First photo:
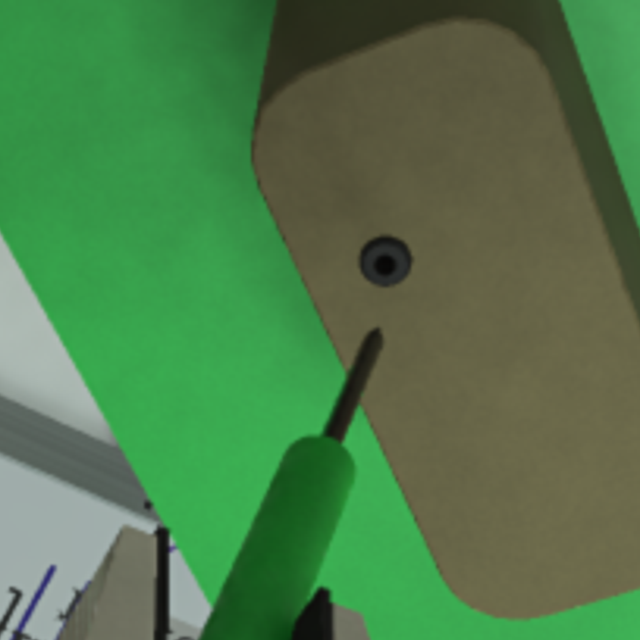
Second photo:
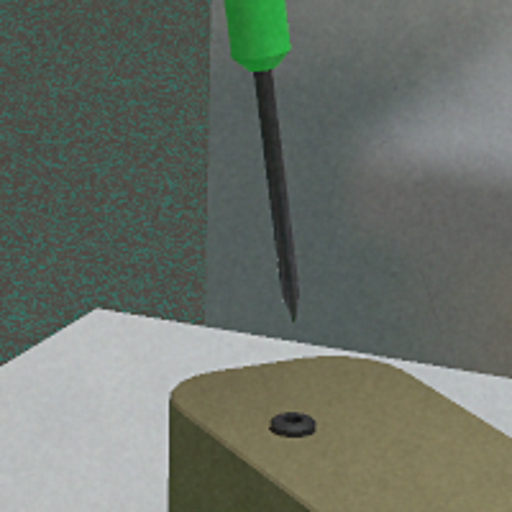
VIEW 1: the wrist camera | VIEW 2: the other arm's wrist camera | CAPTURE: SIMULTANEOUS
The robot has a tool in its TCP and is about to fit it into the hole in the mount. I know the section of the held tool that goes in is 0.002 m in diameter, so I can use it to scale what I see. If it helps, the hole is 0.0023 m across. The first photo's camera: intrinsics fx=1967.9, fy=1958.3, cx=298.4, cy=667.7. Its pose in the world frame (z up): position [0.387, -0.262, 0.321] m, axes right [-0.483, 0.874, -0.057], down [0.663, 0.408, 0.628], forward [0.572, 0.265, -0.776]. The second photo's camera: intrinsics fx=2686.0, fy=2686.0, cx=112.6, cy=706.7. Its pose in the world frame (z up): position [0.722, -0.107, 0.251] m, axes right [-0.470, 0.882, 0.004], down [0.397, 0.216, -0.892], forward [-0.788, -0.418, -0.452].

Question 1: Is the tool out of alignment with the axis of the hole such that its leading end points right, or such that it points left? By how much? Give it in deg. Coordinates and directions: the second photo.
Right, 9°
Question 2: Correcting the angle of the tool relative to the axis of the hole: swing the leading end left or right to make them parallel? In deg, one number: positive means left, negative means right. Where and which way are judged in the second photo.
9
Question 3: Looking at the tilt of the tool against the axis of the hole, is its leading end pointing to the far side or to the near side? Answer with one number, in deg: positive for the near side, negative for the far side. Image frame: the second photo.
4
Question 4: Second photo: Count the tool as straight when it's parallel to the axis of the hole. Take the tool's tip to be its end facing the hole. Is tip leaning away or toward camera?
toward
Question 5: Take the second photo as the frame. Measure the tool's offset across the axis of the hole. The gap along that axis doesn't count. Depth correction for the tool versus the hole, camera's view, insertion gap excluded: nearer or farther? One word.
farther
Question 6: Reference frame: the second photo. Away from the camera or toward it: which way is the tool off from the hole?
toward
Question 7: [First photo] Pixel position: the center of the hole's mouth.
[385, 265]
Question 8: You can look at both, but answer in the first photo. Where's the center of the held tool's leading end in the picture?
[378, 328]
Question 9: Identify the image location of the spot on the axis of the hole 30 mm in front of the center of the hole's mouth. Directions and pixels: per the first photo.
[377, 427]
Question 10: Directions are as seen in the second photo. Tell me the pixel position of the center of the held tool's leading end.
[294, 321]
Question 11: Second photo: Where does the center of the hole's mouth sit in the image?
[293, 419]
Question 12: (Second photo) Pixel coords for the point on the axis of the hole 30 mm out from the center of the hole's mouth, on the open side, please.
[302, 150]
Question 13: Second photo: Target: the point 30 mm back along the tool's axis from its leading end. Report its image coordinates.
[259, 40]
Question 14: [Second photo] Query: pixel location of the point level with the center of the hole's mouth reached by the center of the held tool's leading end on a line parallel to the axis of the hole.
[290, 421]
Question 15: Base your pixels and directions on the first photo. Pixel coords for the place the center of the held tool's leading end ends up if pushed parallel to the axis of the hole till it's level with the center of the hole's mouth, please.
[381, 271]
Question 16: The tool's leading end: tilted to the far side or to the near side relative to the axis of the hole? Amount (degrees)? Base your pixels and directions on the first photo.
Far side, 5°
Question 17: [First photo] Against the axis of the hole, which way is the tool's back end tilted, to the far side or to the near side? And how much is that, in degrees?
Near side, 5°
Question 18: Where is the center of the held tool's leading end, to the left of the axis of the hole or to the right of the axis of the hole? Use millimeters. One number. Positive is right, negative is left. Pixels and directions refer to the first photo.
-0.3
